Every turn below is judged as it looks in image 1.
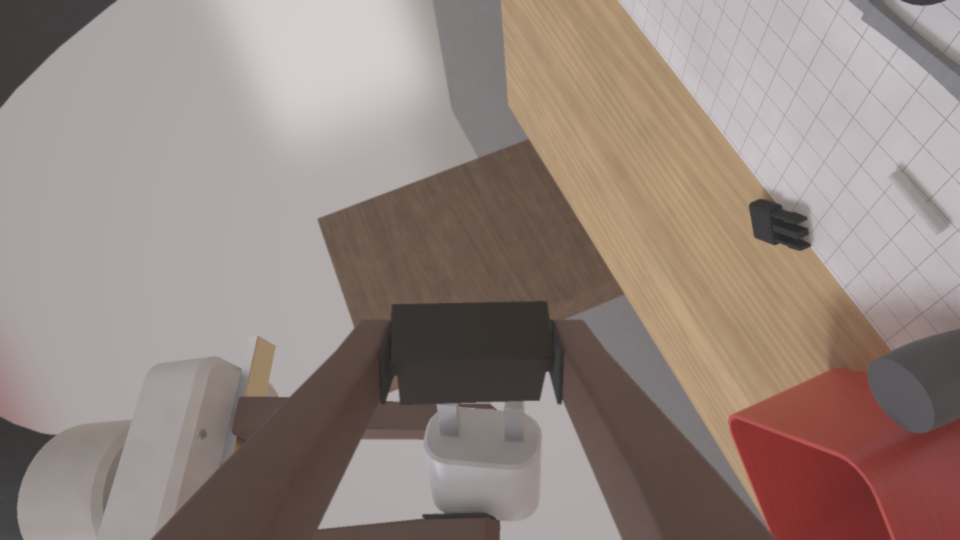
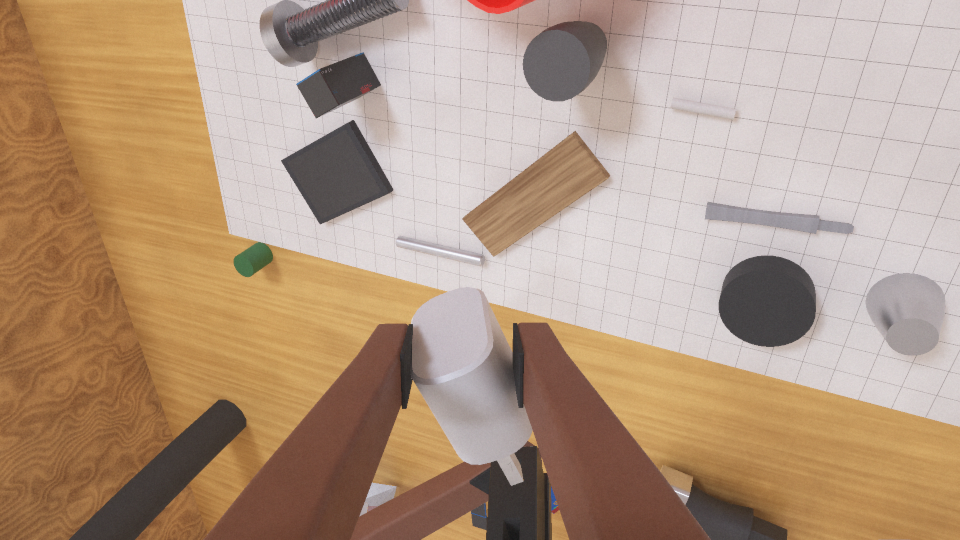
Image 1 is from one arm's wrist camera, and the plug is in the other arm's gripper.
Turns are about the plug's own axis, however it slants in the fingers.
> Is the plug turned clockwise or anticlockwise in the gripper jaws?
Clockwise
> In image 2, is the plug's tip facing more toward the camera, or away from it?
Away
